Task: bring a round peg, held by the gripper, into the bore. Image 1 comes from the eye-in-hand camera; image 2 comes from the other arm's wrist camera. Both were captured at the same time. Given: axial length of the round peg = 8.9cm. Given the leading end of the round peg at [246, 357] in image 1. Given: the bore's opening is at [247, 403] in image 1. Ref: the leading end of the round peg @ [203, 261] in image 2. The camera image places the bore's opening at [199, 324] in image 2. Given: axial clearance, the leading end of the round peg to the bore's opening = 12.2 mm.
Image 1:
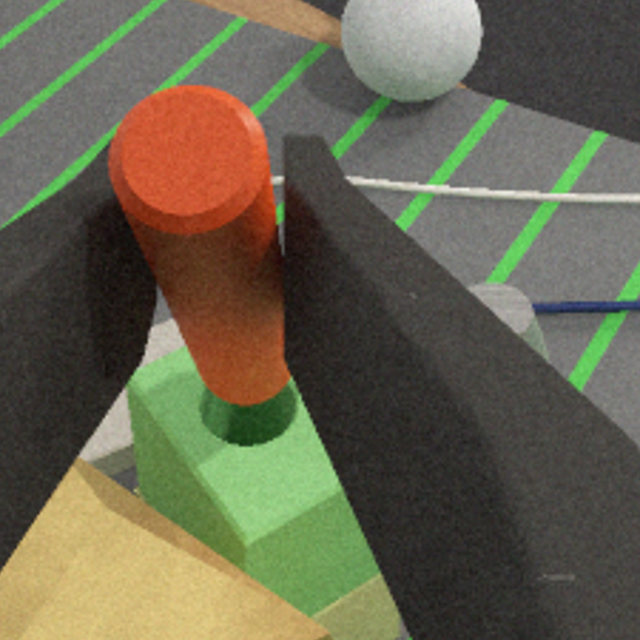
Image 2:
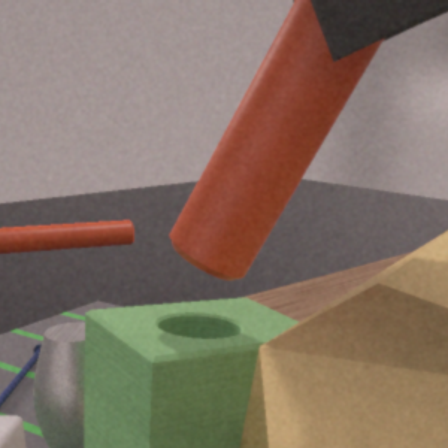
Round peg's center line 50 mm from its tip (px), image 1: [220, 267]
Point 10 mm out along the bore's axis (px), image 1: [246, 365]
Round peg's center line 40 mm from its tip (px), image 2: [318, 57]
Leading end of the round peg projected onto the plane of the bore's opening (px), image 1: [248, 403]
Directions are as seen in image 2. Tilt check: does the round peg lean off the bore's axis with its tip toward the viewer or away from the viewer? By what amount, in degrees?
Away, 4°
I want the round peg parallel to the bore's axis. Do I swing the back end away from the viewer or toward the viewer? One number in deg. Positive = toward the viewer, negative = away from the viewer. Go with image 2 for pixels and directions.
-4
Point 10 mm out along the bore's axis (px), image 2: [203, 273]
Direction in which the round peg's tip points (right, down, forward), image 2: [-0.50, 0.81, 0.32]
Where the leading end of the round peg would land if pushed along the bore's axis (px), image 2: [199, 324]
